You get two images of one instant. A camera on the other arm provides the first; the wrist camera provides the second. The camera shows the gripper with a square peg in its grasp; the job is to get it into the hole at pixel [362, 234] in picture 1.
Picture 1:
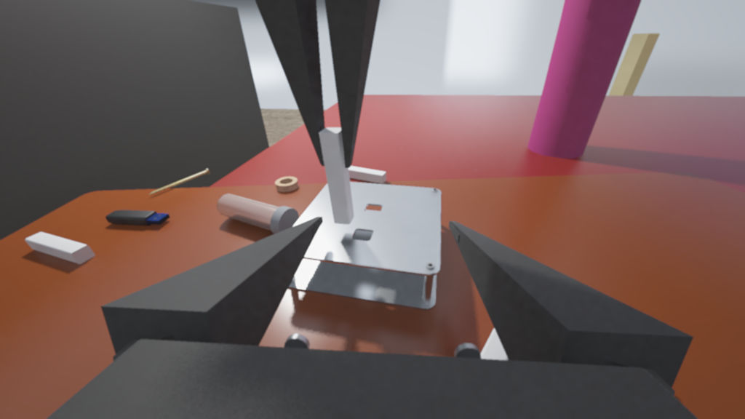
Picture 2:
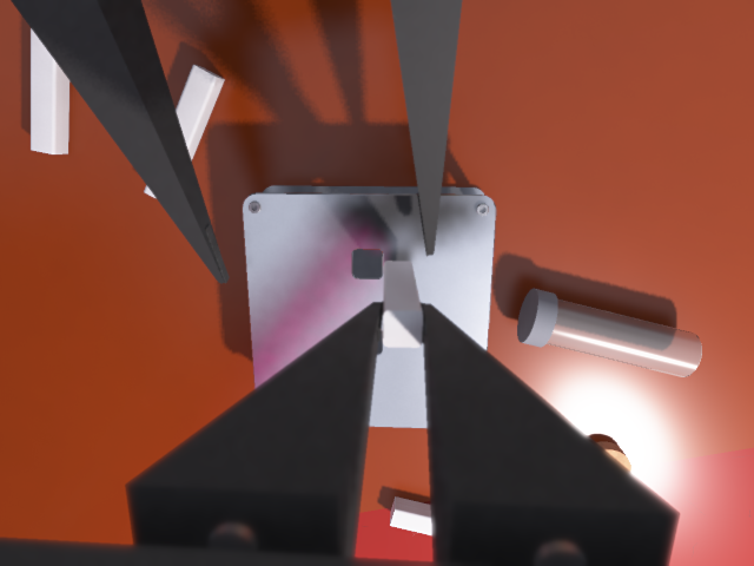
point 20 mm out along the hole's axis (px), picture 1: (361, 208)
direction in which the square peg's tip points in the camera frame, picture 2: [0.01, -0.28, 0.96]
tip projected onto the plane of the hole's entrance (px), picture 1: (345, 230)
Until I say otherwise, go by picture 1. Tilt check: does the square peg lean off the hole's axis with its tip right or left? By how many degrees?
right, 2°
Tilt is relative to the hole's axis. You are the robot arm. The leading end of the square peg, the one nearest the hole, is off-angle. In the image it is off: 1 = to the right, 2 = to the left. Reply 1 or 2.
1
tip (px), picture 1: (344, 219)
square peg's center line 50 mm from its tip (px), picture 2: (402, 319)
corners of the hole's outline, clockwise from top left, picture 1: (356, 228), (373, 229), (369, 241), (351, 238)
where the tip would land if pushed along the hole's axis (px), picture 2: (398, 268)
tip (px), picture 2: (397, 274)
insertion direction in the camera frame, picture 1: [0.03, 0.85, 0.53]
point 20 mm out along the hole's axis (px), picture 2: (363, 277)
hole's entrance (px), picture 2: (367, 264)
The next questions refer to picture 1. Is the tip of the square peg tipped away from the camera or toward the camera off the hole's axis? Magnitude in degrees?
toward, 1°
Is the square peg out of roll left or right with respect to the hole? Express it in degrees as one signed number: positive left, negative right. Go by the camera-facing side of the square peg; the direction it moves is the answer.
1
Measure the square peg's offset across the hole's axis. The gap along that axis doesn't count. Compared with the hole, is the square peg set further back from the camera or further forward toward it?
Further back
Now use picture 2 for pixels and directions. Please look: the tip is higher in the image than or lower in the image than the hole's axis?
lower
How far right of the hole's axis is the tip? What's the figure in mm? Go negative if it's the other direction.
12.3
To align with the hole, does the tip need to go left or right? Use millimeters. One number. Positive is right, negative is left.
-12.3
